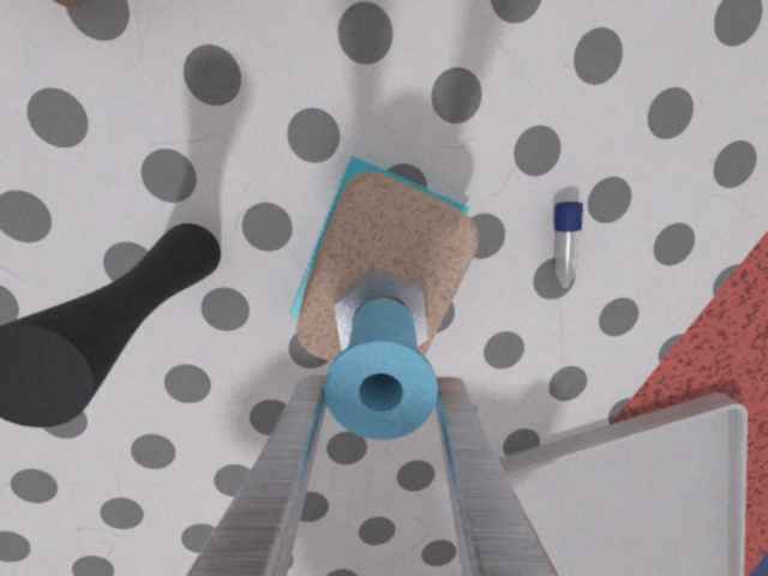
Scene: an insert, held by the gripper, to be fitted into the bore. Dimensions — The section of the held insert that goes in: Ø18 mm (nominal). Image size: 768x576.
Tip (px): (383, 327)
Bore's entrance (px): (382, 322)
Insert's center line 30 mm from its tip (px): (381, 383)
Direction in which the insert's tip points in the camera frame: [0.02, -0.33, 0.94]
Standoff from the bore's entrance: 11.8 mm
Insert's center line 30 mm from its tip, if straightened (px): (398, 382)
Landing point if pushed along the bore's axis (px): (379, 312)

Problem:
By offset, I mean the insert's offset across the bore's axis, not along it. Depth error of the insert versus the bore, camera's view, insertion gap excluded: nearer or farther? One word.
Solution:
nearer

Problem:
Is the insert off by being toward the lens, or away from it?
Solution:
Toward the lens, 3.8 mm.

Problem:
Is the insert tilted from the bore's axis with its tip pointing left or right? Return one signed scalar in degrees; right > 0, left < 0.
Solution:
7

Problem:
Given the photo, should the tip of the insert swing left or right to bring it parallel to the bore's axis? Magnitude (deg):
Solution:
Left, 7°
